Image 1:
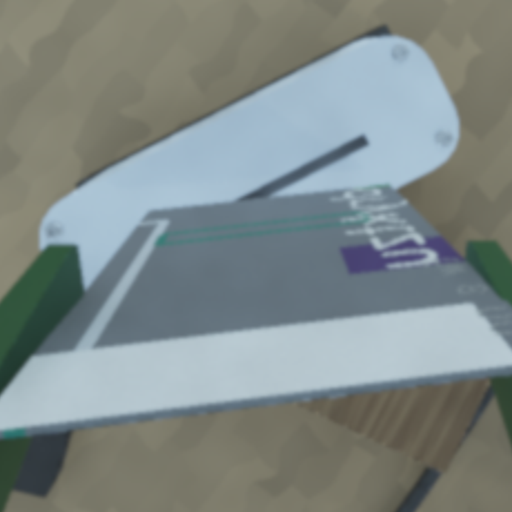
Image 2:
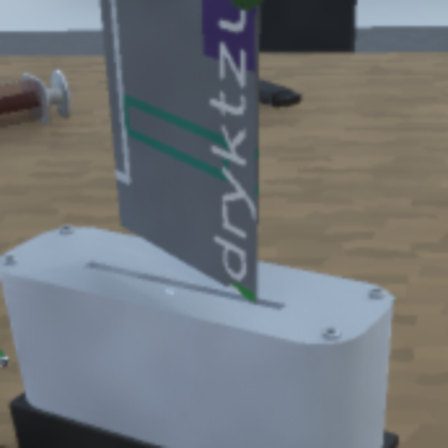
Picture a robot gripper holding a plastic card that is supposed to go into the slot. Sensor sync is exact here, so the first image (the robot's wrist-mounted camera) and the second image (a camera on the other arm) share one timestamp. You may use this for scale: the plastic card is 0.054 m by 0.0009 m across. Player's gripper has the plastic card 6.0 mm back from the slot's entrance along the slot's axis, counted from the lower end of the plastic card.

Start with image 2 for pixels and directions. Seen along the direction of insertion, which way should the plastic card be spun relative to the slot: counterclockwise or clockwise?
It should be spun counterclockwise.

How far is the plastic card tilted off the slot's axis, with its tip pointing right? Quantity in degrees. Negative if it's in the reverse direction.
-2

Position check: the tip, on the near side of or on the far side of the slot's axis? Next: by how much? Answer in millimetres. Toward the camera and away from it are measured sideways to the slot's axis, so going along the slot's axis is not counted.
near side, 2.0 mm

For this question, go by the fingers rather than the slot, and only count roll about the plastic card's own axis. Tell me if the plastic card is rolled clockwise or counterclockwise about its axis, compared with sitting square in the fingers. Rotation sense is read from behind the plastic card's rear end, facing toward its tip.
counterclockwise

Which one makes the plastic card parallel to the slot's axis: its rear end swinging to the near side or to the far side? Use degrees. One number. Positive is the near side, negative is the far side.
-1
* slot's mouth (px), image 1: (260, 193)
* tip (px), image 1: (270, 198)
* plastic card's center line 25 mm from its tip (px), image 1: (270, 227)
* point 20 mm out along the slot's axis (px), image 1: (256, 216)
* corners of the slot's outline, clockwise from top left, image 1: (150, 243), (364, 133), (370, 144), (156, 254)
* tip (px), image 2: (184, 262)
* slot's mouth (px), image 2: (180, 284)
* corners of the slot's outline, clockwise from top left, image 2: (83, 266), (91, 261), (286, 304), (280, 309)
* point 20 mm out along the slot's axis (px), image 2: (172, 196)
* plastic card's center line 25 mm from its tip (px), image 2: (178, 145)
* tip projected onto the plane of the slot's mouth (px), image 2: (186, 287)
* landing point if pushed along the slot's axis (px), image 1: (270, 192)

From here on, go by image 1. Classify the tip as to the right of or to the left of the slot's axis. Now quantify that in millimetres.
right, 2.4 mm

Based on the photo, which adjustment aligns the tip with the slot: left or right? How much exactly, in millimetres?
left, 2.4 mm

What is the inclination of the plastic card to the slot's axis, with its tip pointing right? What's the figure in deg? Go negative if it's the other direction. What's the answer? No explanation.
-2
